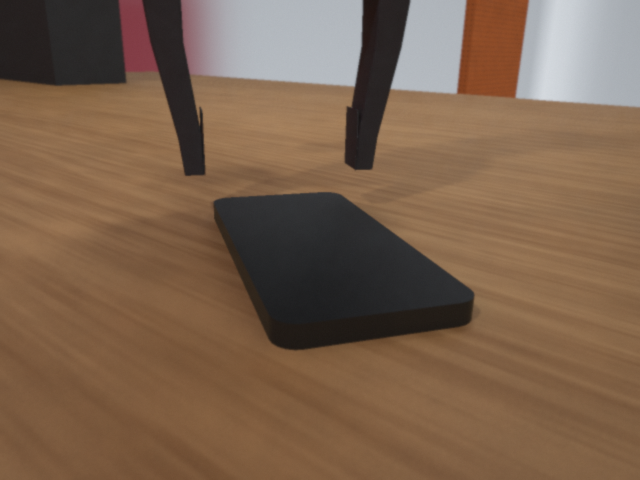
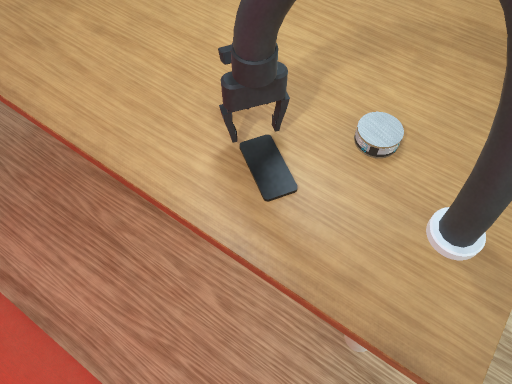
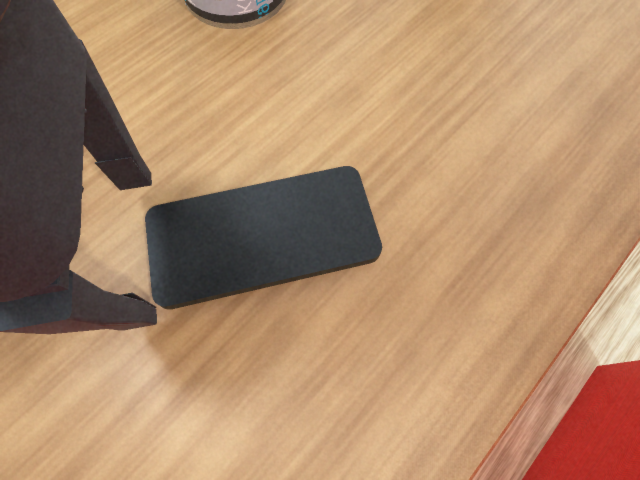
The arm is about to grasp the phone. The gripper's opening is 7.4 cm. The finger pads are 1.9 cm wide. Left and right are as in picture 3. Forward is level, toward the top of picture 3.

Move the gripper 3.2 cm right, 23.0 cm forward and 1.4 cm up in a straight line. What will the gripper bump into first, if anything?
The can
